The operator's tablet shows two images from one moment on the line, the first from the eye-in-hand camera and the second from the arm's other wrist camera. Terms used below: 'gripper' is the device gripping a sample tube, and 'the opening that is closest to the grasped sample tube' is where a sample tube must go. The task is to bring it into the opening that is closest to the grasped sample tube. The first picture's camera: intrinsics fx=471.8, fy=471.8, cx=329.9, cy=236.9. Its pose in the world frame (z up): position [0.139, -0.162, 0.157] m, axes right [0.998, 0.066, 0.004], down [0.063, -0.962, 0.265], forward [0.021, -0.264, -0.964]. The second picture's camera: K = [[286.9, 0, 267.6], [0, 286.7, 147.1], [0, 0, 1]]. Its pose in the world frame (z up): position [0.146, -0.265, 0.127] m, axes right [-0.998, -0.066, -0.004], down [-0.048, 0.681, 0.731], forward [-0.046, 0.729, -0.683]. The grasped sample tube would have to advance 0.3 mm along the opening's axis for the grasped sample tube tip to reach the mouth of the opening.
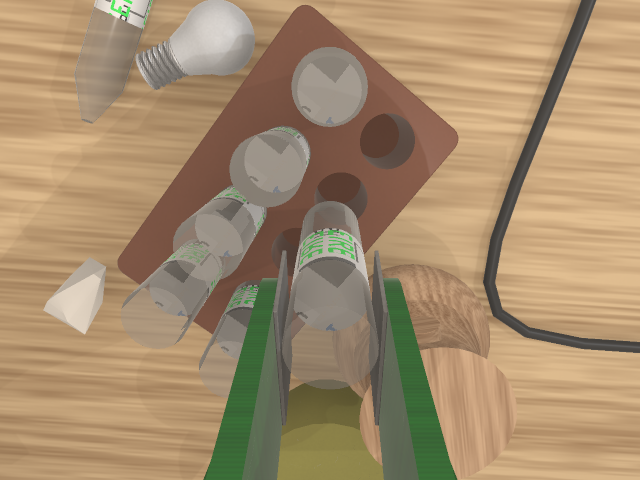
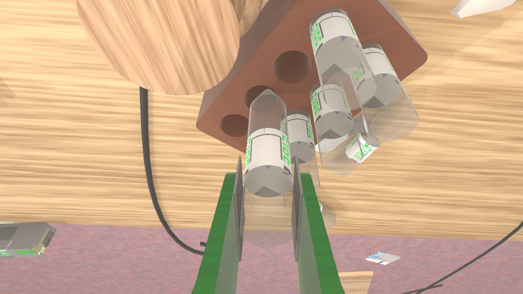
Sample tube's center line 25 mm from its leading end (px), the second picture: [268, 128]
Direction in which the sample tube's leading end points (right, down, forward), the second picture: [0.00, -0.67, 0.74]
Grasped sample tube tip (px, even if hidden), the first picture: [330, 212]

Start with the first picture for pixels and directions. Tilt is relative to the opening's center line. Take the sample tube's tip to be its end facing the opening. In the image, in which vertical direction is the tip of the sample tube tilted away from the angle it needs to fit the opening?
Up

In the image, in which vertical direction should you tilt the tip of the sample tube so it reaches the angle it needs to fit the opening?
Down
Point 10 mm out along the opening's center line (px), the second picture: [260, 114]
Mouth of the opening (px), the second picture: [261, 99]
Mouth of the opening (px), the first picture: [340, 199]

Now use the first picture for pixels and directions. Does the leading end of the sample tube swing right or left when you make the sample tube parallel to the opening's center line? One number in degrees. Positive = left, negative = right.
0

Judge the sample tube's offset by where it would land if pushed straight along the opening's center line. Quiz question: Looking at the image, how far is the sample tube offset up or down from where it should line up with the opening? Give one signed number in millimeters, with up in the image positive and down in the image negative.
-4.0 mm
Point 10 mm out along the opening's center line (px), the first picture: [341, 206]
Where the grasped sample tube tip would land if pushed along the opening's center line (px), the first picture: [330, 212]
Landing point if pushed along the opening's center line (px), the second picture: [268, 92]
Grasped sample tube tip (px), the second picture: [268, 92]

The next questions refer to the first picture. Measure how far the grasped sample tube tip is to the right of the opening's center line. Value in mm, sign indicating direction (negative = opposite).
-3.0

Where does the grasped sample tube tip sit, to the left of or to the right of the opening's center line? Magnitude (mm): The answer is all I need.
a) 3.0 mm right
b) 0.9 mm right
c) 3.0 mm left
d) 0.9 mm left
c
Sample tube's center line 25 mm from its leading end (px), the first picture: [330, 244]
